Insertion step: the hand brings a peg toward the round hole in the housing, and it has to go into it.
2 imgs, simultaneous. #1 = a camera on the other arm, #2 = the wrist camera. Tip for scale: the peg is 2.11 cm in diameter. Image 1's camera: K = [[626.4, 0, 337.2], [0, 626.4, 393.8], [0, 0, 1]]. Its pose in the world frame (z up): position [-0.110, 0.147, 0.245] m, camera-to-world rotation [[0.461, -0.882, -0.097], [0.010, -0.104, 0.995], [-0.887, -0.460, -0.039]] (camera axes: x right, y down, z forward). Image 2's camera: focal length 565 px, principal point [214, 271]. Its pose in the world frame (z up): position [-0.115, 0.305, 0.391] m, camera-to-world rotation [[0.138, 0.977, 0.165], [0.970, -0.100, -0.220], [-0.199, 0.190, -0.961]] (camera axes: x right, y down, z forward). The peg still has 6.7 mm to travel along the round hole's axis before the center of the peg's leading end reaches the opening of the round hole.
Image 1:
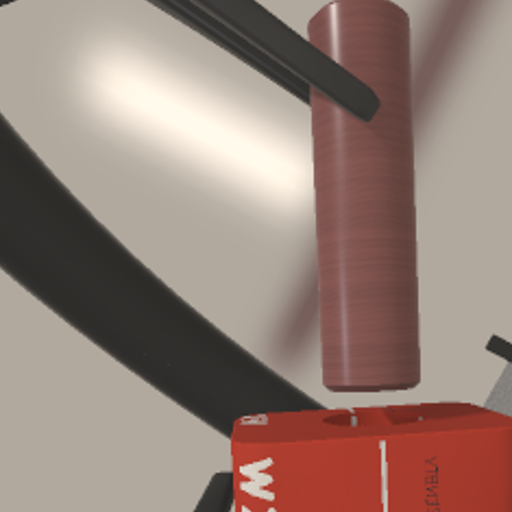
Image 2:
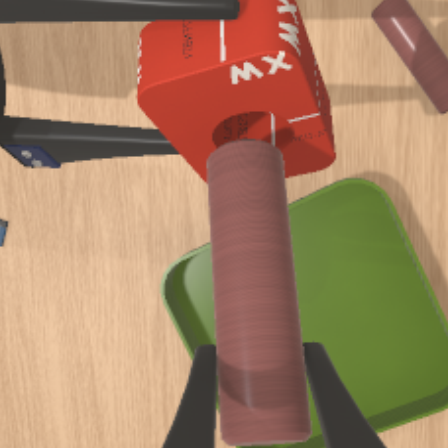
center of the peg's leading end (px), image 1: [371, 388]
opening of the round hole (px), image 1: [374, 417]
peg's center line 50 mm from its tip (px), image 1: [363, 150]
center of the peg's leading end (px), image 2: [244, 157]
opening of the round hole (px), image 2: [253, 136]
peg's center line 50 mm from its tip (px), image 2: [258, 332]
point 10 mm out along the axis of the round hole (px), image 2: [254, 167]
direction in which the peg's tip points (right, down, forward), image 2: [-0.05, -0.94, 0.34]
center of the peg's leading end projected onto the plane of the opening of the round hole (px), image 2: [243, 136]
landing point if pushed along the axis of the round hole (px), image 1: [373, 419]
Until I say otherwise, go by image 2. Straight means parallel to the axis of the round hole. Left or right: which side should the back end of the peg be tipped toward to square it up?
Left
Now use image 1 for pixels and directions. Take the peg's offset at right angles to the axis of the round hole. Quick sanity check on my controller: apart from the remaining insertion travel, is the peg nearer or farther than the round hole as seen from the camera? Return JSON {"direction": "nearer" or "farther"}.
{"direction": "nearer"}
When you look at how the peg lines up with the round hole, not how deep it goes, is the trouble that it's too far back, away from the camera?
No
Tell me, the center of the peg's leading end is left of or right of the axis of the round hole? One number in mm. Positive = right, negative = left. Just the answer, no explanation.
-0.4
